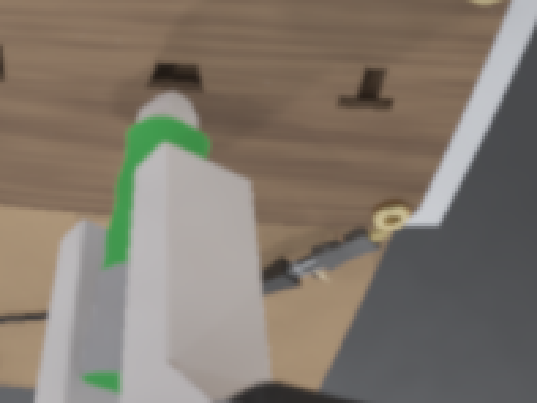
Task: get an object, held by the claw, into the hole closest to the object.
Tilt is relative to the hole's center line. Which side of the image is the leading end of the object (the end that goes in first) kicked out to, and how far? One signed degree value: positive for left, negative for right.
-6°

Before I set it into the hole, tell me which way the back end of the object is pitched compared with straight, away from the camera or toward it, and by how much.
Away from the camera by 8°

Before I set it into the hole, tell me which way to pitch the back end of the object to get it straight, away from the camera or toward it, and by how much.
Toward the camera by 8°

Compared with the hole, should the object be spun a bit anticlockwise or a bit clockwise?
anticlockwise

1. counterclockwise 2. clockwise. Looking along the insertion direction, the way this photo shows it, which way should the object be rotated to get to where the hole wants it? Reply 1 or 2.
1

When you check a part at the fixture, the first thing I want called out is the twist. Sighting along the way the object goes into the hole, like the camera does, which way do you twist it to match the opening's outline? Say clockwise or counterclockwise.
counterclockwise
